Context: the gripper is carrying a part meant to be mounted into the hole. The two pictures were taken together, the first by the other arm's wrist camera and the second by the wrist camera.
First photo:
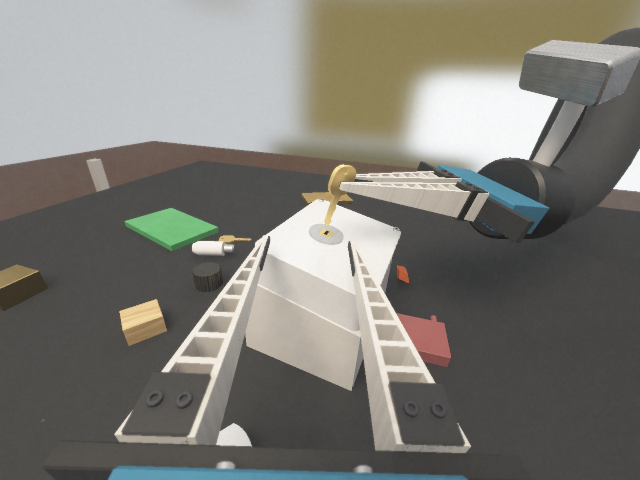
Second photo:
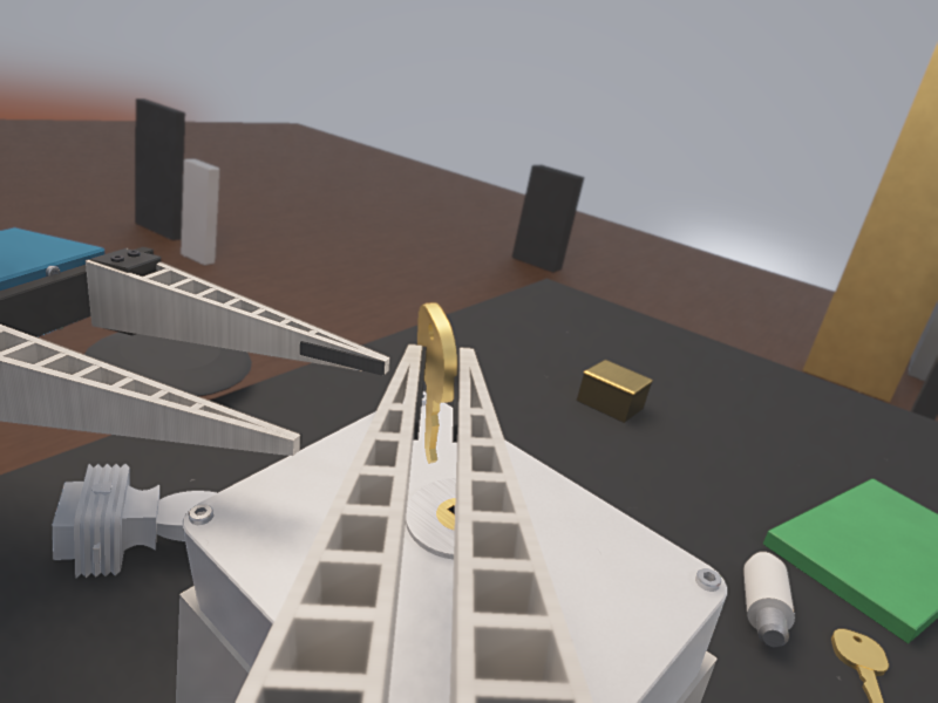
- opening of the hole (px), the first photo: [326, 232]
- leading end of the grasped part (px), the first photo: [326, 224]
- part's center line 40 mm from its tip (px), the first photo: [344, 173]
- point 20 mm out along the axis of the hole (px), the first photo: [332, 210]
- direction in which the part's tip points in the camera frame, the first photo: [-0.29, 0.83, 0.48]
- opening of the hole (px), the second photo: [459, 513]
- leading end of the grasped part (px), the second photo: [430, 460]
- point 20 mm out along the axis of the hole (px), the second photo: [463, 455]
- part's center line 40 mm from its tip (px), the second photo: [436, 336]
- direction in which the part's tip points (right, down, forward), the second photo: [-0.07, 0.81, 0.59]
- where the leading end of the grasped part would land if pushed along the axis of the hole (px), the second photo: [429, 496]
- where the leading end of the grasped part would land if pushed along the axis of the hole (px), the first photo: [323, 238]

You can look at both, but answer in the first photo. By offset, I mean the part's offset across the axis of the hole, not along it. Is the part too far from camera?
No

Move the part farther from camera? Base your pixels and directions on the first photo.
Yes

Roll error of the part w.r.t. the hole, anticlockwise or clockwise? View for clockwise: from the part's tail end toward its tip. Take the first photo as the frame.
clockwise

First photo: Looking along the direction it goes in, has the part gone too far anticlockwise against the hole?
No

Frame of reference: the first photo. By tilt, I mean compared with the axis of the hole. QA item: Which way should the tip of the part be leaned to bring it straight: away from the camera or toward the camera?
The tip should be leaned 2° away from the camera.

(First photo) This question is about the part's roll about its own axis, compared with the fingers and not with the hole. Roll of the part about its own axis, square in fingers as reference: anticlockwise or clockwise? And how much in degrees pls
anticlockwise, 19°

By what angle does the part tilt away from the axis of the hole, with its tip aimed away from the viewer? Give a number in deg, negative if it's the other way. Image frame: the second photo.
+5

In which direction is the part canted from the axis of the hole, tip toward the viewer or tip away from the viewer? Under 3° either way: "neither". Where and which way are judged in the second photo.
away
